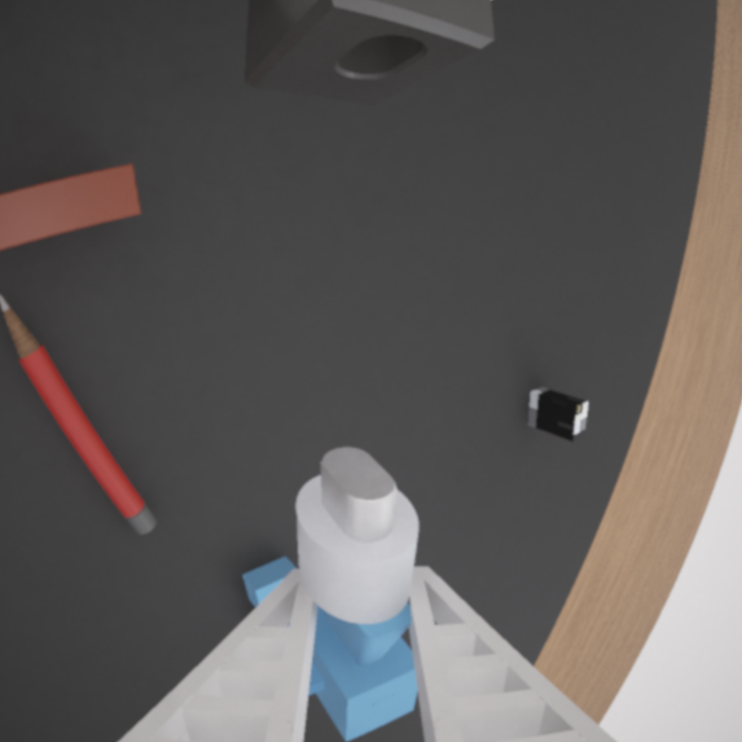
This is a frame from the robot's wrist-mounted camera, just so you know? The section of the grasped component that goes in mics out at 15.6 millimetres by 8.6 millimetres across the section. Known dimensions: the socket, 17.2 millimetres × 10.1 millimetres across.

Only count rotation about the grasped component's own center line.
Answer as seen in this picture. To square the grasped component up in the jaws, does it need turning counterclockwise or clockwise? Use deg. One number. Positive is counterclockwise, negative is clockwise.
-29

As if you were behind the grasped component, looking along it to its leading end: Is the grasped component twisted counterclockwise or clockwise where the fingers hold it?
clockwise

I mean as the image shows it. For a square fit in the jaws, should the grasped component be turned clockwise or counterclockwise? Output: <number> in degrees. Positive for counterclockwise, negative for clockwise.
-29

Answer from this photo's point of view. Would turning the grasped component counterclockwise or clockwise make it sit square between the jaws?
clockwise
